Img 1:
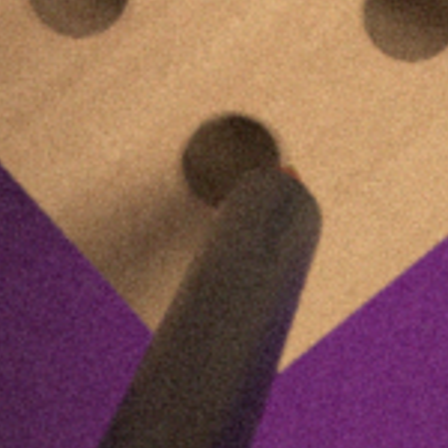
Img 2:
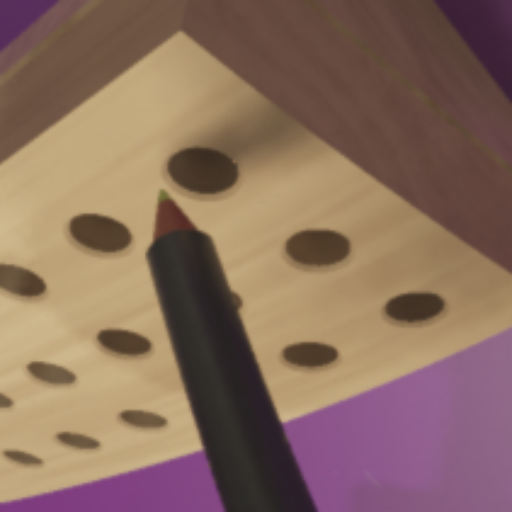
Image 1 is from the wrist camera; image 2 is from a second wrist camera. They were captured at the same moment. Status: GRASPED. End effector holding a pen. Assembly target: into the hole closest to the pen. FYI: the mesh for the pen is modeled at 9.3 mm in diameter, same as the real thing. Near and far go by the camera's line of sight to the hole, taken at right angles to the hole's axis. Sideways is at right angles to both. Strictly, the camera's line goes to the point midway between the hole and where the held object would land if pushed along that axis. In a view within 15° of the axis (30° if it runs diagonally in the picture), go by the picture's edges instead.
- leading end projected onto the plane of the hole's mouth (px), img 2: [164, 178]
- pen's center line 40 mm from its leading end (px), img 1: [201, 387]
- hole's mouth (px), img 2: [202, 175]
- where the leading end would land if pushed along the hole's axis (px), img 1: [287, 158]
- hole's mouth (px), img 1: [232, 166]
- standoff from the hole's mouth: 3 mm
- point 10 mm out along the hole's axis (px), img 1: [248, 211]
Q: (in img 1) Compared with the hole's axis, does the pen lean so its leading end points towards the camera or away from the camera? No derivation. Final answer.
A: away
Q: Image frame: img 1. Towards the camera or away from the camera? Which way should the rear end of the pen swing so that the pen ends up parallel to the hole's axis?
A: away
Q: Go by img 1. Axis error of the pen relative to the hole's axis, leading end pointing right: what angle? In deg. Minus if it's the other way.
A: 18
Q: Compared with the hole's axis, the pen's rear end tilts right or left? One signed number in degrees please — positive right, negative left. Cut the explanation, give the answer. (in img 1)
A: -18
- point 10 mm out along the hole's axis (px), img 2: [194, 229]
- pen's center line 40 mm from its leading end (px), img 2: [242, 437]
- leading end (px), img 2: [162, 191]
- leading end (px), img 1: [291, 169]
